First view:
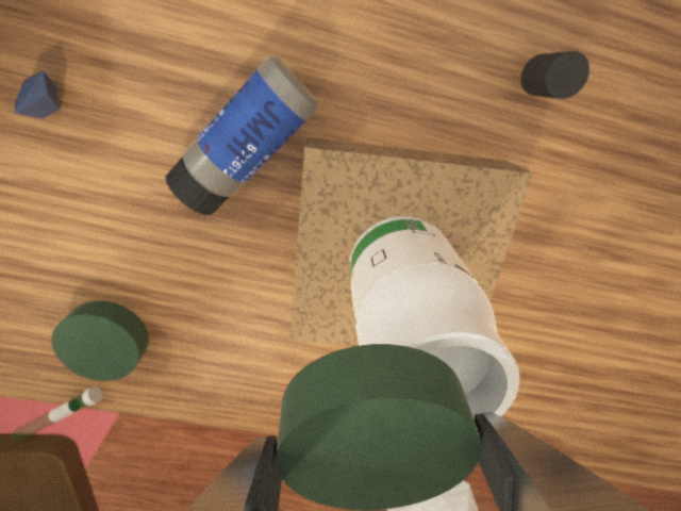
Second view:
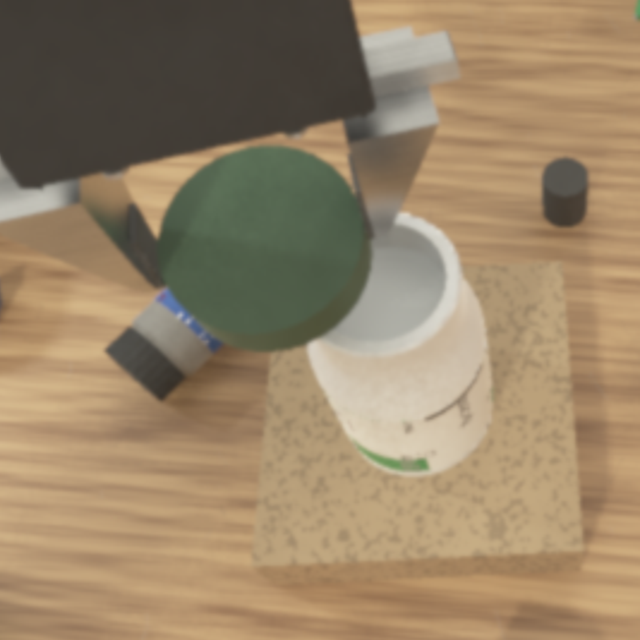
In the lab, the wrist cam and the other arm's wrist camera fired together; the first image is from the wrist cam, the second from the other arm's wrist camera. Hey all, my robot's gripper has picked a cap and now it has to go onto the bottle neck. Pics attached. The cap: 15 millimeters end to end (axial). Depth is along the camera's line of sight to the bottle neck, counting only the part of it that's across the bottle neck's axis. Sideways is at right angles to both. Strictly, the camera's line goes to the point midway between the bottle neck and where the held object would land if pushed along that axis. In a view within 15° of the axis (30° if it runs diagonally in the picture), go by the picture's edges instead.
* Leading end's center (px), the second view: (275, 259)

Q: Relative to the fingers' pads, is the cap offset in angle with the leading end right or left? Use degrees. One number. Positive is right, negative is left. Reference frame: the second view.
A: 1
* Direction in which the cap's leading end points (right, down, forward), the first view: [-0.04, -0.55, 0.83]
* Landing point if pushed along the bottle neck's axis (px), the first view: (368, 381)
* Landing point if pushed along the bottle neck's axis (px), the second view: (284, 277)
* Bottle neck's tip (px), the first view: (448, 392)
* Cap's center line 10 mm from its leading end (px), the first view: (376, 442)
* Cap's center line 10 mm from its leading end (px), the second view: (265, 243)

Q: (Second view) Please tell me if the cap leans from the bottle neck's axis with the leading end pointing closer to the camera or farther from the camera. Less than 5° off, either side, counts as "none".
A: Farther

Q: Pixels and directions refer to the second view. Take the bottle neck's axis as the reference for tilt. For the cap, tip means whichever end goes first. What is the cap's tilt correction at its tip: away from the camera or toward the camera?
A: The tip needs 8° toward the camera.
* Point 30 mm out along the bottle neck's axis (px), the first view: (486, 492)
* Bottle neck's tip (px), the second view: (378, 280)
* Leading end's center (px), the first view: (372, 406)

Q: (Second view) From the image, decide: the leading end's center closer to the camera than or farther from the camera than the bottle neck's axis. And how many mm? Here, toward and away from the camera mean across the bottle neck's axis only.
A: 11 mm farther
